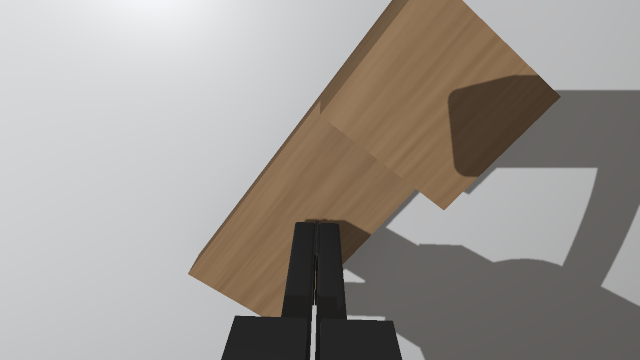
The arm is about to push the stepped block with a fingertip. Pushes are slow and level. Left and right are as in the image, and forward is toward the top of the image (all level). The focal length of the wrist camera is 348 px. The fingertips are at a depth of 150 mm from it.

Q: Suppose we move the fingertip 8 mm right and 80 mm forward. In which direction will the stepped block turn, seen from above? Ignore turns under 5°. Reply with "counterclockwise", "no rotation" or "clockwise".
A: clockwise

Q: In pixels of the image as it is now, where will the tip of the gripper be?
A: (340, 46)

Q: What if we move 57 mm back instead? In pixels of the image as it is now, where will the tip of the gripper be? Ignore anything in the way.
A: (316, 343)

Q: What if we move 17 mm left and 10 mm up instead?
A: (273, 259)

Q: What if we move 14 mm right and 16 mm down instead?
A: (346, 226)

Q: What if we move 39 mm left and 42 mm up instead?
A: (191, 318)

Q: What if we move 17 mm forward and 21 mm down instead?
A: (317, 189)

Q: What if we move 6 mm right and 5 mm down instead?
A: (330, 238)
